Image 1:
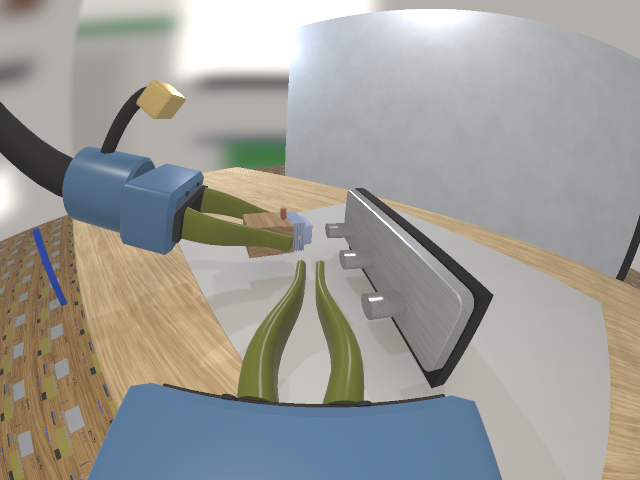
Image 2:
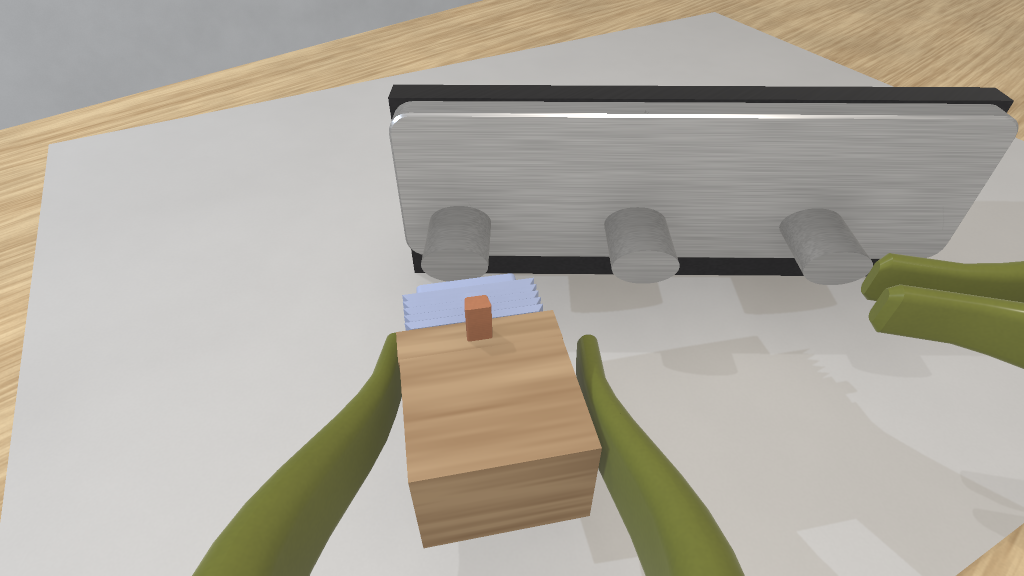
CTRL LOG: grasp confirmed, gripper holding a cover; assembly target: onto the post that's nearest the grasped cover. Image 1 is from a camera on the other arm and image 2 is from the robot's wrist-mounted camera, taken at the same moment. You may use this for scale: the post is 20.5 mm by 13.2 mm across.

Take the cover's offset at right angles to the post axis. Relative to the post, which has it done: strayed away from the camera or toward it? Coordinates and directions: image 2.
toward
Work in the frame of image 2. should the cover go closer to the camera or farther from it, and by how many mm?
farther from the camera, 5.0 mm
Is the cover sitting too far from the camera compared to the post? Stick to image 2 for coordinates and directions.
No
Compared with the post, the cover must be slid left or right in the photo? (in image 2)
Left
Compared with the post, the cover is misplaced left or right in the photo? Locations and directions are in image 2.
Right
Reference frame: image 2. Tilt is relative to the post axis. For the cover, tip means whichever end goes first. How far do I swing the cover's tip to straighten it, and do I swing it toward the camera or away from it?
2°, toward the camera
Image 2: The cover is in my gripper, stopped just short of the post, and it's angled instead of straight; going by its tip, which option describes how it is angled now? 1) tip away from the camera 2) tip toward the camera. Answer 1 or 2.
1
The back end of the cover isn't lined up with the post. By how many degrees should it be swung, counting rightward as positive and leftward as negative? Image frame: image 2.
-12°
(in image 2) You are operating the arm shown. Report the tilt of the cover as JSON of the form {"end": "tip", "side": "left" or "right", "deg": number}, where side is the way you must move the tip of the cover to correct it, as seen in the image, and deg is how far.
{"end": "tip", "side": "right", "deg": 12}
